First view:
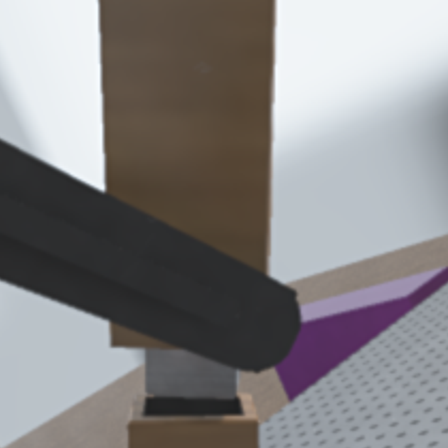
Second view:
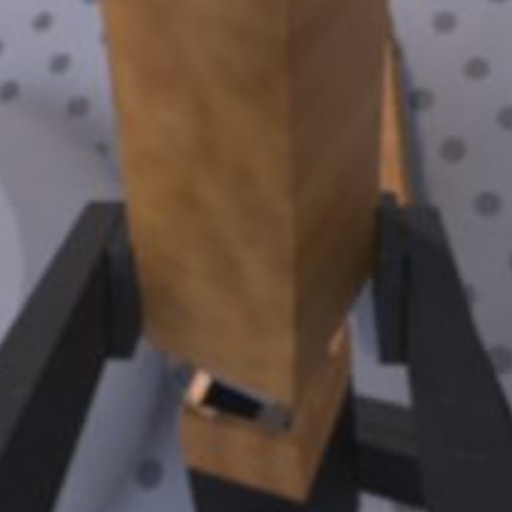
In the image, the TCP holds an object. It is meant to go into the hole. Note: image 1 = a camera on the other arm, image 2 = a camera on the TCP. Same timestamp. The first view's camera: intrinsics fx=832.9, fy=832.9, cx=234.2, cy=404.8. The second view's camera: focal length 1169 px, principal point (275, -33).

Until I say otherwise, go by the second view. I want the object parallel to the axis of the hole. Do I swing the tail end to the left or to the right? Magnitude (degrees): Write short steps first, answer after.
Tip at (264, 348)
30 mm back along its center line: (256, 124)
If it were straight, that would be at (237, 121)
The difference has a component of 19.0 px to the right
At about 11.83 px/mm, that's 19.0 / 11.83 = 1.6 mm
Its tail end leans asin(1.6 / 30) = 3° that way, so its tip points to the left
Answer: 3 deg left
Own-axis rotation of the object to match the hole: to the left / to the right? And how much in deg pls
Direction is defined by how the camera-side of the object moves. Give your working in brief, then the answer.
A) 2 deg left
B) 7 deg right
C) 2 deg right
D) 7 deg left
Across its tip, its midline runs from (231, 334) to (298, 363)
Matched to the hole, that would run from (229, 337) to (300, 359)
So it's rolled about 7° to the left
Answer: B
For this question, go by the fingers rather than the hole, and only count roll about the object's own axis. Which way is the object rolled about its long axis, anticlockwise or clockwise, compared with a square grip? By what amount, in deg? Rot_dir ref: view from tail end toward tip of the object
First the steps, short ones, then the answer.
Across its tip, its midline runs from (231, 334) to (298, 363)
Square in the fingers, that would run from (226, 348) to (302, 349)
So it's rolled about 26° clockwise
Answer: 26 deg clockwise
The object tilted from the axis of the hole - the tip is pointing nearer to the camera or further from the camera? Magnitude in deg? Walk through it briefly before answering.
If it were straight, the object would be seen about 38° from end-on
It's seen about 37° from end-on
Its tail end leans 38 - 37 = 1° nearer to the camera, so its tip points further from the camera
Answer: 1 deg further
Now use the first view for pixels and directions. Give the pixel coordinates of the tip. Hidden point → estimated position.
(194, 388)
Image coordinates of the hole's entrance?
(192, 406)
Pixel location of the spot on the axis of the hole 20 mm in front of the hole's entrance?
(191, 247)
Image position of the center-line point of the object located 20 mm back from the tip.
(194, 228)
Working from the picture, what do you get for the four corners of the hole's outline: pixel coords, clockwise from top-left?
(144, 397), (239, 396), (245, 416), (141, 417)
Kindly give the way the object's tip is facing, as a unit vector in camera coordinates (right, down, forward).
[-0.01, 0.95, 0.32]
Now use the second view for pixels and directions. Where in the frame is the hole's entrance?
(265, 365)
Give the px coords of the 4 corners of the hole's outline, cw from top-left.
(245, 305), (330, 327), (288, 431), (197, 405)
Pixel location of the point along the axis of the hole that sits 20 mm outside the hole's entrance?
(248, 225)
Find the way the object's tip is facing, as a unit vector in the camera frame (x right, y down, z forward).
[0.02, 0.82, 0.57]
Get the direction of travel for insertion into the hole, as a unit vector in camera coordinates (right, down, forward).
[0.07, 0.83, 0.56]
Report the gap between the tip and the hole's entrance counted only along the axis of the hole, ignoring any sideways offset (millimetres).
2.4
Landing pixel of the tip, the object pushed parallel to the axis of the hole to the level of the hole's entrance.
(266, 364)
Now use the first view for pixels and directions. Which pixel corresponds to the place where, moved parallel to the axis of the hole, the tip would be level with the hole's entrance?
(194, 406)
